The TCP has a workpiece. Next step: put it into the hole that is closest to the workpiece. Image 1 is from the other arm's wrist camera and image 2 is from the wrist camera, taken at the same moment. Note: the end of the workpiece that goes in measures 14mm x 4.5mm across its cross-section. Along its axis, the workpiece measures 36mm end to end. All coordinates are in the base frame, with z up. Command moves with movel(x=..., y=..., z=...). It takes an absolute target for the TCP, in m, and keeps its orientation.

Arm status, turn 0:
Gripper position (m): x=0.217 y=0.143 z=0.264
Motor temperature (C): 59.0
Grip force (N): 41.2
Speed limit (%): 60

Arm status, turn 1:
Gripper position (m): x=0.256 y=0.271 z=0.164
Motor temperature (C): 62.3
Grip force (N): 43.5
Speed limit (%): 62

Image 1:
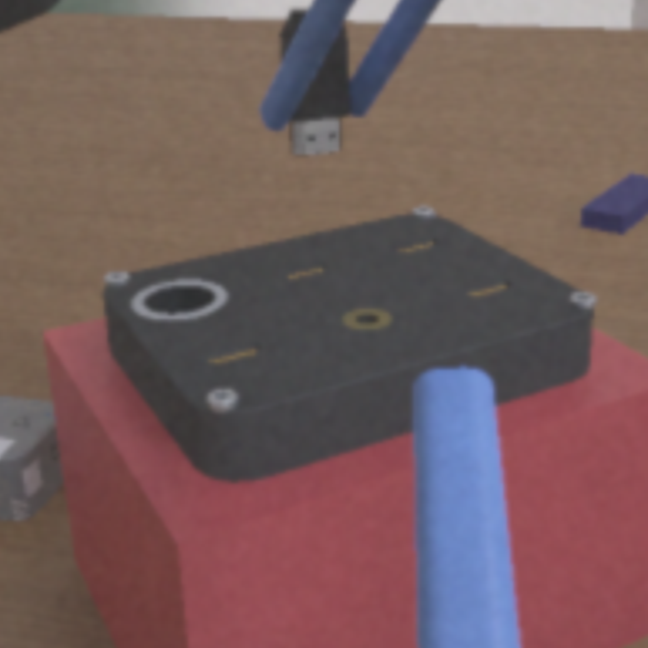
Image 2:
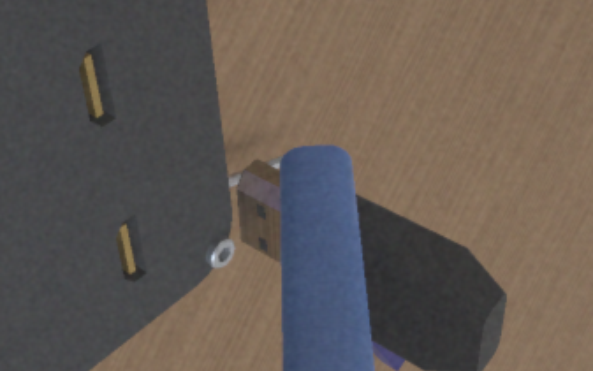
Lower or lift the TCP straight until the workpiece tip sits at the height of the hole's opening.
movel(x=0.256, y=0.271, z=0.132)

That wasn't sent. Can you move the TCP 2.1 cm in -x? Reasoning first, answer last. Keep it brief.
Now at x=0.256 y=0.271 z=0.164
Move by x=-0.021 y=0.000 z=0.000
x: 0.256 - 0.021 = 0.235
y: 0.271 + 0.000 = 0.271
z: 0.164 + 0.000 = 0.164
=> movel(x=0.235, y=0.271, z=0.164)
